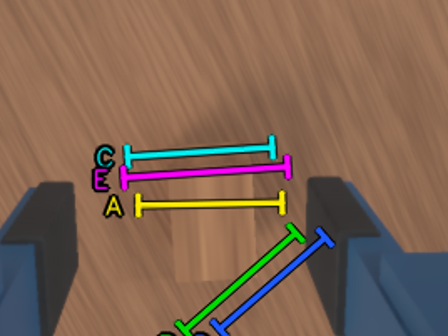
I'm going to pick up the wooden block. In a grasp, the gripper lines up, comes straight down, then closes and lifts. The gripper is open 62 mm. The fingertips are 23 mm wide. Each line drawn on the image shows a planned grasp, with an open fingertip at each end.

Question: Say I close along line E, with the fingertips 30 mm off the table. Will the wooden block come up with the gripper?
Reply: No
